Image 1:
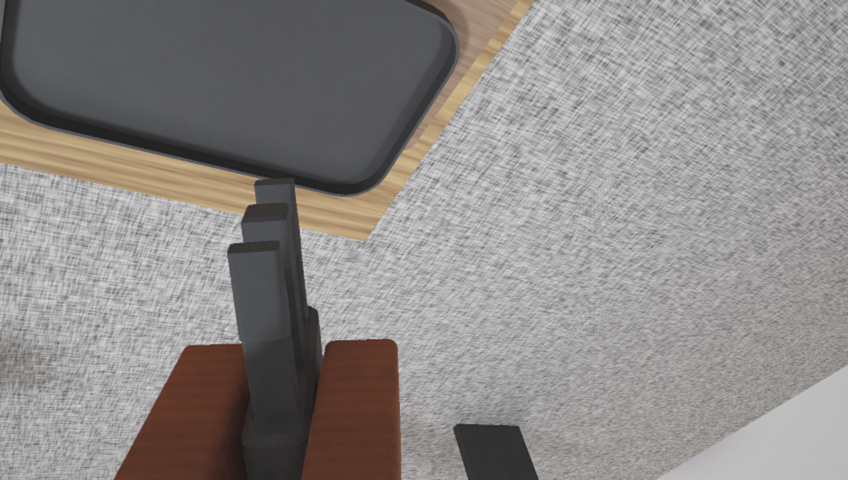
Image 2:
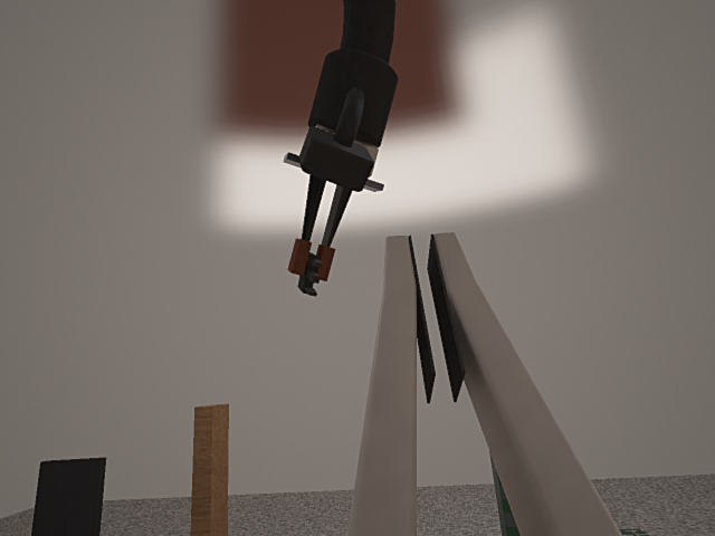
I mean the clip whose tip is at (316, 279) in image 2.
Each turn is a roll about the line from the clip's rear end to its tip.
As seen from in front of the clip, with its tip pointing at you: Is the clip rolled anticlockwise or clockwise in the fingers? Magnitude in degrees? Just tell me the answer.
5.1° anticlockwise

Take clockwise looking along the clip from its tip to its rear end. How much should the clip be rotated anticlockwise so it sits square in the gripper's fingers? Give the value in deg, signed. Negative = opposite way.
-5.1

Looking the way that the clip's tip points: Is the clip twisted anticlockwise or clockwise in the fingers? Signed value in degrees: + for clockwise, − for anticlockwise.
5.1
